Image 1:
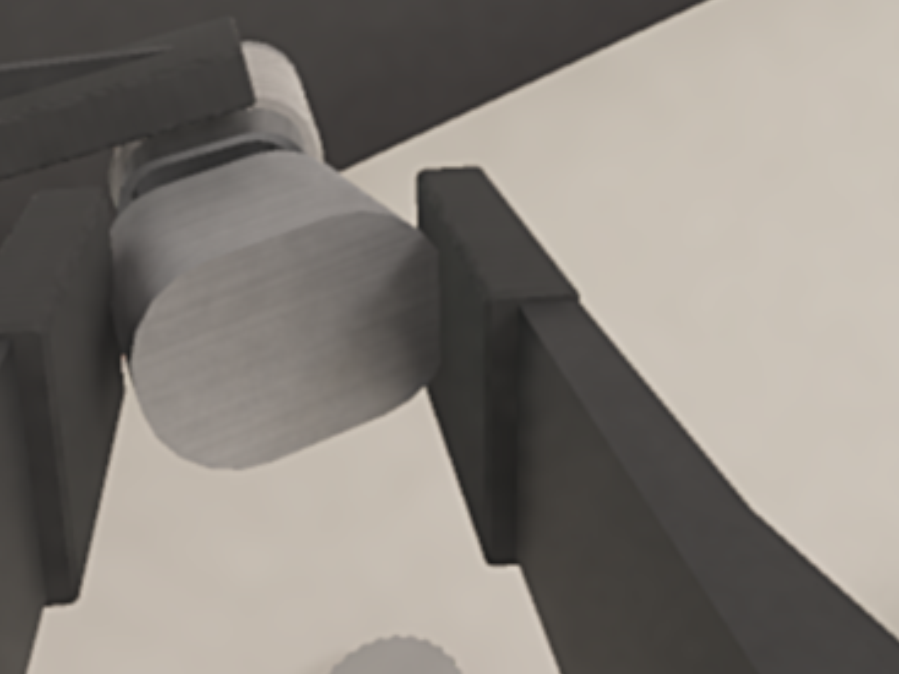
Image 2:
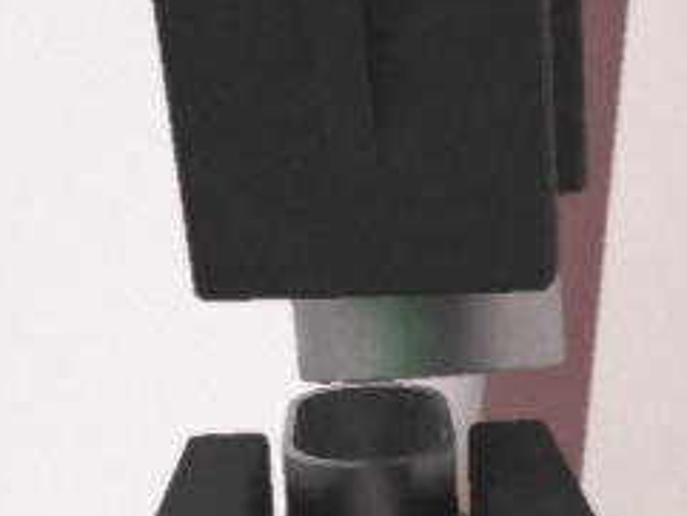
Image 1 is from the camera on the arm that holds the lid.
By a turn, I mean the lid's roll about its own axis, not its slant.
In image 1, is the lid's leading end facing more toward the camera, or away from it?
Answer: Away

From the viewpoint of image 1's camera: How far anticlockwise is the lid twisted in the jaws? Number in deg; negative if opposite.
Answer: 13.1
